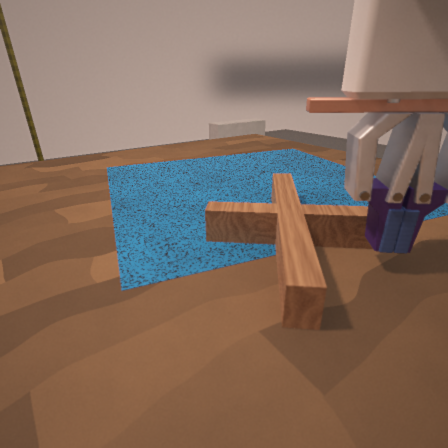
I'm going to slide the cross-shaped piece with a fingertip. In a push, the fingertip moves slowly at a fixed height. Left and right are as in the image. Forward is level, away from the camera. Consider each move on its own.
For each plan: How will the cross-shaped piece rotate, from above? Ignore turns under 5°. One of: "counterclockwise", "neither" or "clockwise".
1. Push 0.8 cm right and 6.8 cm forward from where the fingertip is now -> counterclockwise
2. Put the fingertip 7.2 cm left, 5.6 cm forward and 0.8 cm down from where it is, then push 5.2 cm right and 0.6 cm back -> clockwise
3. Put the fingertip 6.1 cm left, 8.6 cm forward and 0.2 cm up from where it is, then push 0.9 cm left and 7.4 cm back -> counterclockwise
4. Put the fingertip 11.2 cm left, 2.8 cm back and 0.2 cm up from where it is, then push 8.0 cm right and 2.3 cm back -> counterclockwise
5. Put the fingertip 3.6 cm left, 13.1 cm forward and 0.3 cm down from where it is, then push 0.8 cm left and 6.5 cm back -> neither
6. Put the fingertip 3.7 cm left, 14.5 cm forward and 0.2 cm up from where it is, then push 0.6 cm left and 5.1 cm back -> neither
